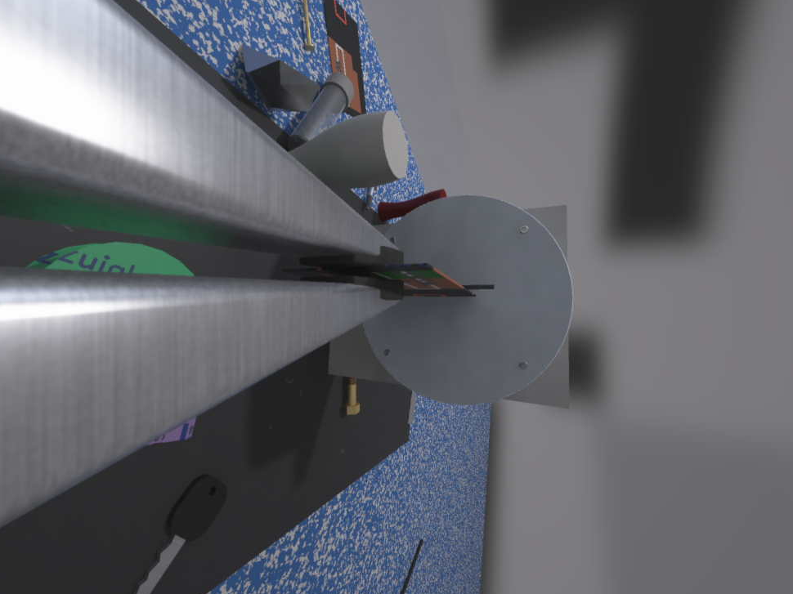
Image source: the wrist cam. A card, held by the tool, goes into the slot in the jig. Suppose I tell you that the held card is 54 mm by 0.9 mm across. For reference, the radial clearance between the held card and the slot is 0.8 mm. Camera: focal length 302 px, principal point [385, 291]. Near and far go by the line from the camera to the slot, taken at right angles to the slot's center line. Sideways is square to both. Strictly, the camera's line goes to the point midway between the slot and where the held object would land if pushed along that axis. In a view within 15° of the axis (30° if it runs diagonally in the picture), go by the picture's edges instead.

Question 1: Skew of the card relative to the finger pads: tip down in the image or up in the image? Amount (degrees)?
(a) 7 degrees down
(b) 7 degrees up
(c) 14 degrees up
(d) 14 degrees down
a

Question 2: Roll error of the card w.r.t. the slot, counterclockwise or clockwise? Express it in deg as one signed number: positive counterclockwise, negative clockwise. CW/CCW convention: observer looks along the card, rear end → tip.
0

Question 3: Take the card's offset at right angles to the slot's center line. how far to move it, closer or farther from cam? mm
closer, 6.0 mm

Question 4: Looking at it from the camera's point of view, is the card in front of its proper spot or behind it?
behind
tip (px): [427, 295]
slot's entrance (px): [442, 287]
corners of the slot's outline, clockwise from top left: [397, 285], [494, 284], [494, 289], [397, 289]
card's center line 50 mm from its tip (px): [392, 283]
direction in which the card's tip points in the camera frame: [0.43, 0.12, 0.90]
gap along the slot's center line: 0.1 mm
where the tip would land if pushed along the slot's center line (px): [427, 295]
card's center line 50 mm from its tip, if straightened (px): [392, 283]
